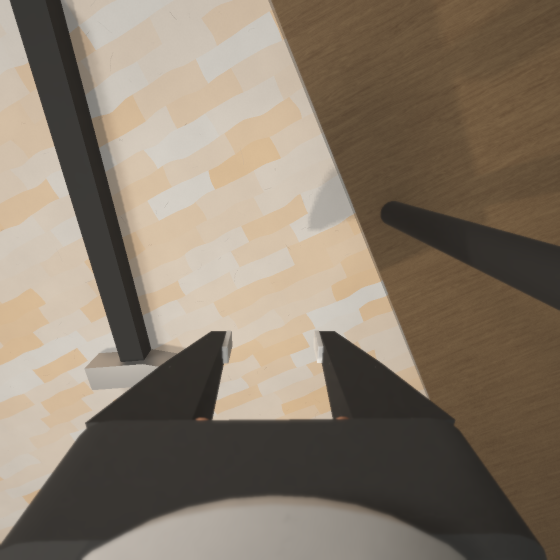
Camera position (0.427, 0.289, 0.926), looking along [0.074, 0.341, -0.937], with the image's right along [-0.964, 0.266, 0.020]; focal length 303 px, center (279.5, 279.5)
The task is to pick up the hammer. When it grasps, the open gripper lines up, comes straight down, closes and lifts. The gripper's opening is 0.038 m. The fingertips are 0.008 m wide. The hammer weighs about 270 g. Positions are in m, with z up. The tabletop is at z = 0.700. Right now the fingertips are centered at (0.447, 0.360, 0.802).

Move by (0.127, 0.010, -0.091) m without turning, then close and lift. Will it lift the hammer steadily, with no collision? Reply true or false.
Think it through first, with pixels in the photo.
Open fingertips: (98, 327) and (146, 327)
Their height above the table: 0.011 m
Way in: clear.
The fingers overlap it by 0.005 m from their tips.
Width at the pads: 0.019 m
Once gripped, the pads press on it about 5° from head-on.
Weight: about 270 g
Center of mass: (129, 346), 0.018 m horizontally from the middle of where it's gripped
The pads can hold that.
Answer: true

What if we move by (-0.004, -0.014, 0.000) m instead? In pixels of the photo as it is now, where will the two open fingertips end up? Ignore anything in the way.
(230, 309) and (314, 309)

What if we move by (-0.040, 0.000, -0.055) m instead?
(304, 276) and (364, 276)

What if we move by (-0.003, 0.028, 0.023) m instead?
(252, 419) and (341, 419)

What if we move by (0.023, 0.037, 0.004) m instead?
(211, 416) and (287, 415)
